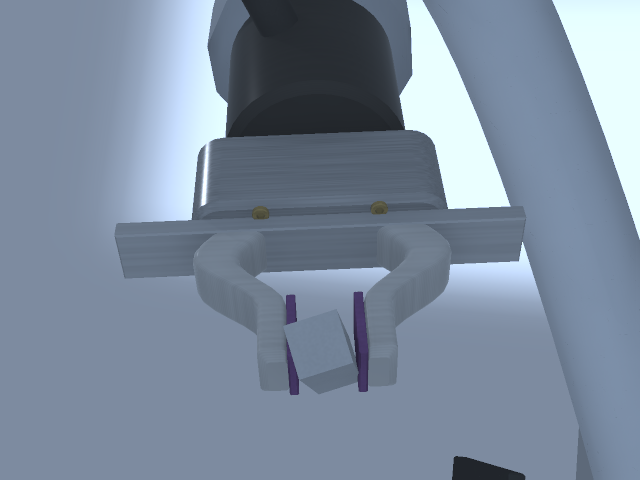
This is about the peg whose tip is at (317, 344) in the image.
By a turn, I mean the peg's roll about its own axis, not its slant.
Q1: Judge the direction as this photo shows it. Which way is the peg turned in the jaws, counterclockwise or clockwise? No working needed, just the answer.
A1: counterclockwise

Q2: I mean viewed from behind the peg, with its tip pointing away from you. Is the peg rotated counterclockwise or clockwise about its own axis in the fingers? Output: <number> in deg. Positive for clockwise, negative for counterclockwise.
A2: 14.5
